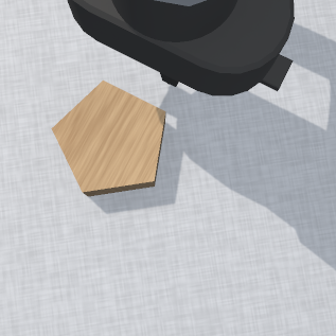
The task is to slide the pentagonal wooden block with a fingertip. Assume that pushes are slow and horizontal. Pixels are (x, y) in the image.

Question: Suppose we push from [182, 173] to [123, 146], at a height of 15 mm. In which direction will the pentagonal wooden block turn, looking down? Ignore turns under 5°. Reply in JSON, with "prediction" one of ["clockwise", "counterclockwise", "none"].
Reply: {"prediction": "none"}
